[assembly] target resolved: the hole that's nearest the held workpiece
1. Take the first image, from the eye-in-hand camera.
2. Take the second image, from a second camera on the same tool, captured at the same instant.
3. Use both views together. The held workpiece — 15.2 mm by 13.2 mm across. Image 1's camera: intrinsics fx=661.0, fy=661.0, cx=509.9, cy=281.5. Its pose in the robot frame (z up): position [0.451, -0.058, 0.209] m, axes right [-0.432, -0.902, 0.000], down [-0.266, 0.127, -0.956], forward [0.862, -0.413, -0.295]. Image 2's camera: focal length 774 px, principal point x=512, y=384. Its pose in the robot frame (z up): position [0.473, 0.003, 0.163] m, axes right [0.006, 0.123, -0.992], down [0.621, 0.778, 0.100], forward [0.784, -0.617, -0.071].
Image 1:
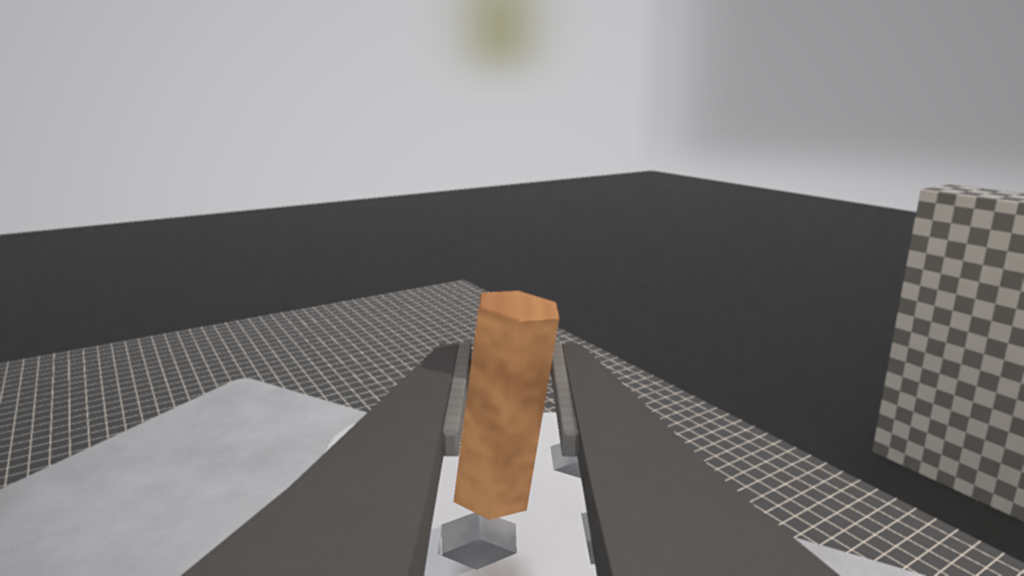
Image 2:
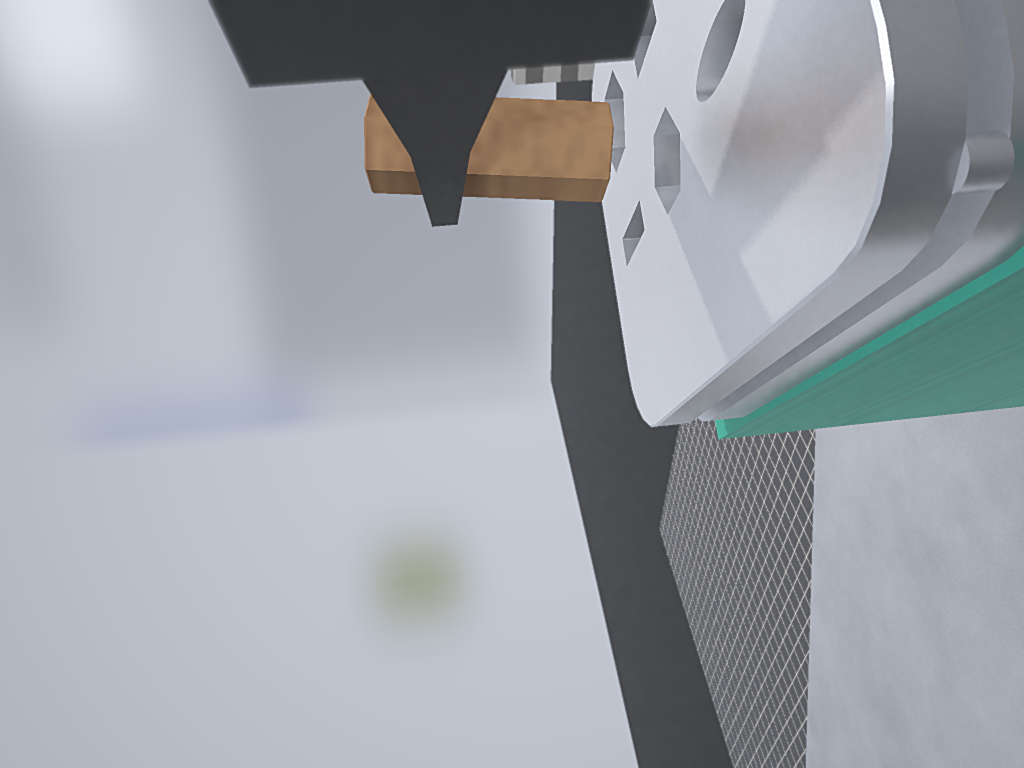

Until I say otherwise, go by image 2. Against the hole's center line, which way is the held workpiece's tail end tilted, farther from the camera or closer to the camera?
farther
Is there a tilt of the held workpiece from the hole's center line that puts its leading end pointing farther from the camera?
no
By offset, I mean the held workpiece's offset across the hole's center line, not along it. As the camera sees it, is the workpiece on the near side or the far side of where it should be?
the far side
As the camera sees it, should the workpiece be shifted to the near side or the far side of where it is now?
the near side
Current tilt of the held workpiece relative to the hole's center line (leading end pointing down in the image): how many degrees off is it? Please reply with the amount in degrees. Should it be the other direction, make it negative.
7
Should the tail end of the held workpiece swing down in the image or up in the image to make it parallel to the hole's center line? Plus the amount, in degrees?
7° down
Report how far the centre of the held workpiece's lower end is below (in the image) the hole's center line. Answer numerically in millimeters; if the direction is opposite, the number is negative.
-2
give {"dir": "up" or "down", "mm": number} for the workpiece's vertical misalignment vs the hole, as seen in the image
{"dir": "up", "mm": 2}
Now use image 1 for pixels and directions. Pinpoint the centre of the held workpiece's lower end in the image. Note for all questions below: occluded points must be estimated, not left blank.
x=490, y=494
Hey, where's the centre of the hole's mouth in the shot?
x=477, y=538
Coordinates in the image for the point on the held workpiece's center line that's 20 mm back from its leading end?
x=505, y=396
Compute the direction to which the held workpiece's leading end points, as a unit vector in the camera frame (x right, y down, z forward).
[-0.14, 0.95, 0.29]
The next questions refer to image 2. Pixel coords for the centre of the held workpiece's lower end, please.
x=606, y=153
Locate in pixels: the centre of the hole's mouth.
x=666, y=161
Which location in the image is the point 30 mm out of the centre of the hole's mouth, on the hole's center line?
x=477, y=177
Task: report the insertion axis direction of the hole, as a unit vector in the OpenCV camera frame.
[0.99, -0.10, 0.07]
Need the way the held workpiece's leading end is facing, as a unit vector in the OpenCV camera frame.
[1.00, 0.03, 0.04]
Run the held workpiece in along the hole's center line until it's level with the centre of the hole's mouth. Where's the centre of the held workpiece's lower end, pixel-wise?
x=663, y=148
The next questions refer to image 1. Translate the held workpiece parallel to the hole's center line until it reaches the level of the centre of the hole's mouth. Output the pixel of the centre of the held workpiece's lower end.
x=490, y=537
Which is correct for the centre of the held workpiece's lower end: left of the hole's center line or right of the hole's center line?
right
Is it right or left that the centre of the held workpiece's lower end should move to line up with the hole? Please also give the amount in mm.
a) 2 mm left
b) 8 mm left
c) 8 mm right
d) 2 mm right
a
